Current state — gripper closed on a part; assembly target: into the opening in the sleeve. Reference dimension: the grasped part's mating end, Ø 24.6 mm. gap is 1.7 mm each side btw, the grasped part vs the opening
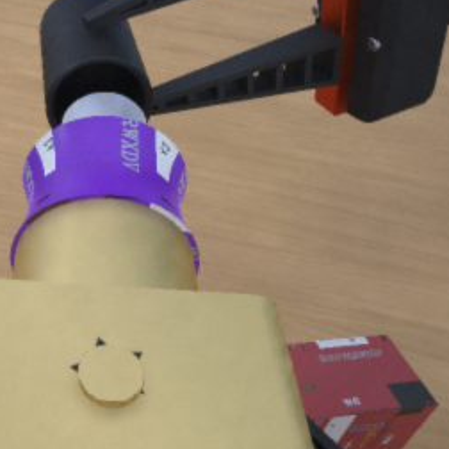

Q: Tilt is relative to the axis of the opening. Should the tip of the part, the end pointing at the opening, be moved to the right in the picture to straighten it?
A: No

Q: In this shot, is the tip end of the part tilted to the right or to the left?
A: It's tilted to the right.

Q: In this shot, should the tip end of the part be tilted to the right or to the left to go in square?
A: It should be tilted to the left.
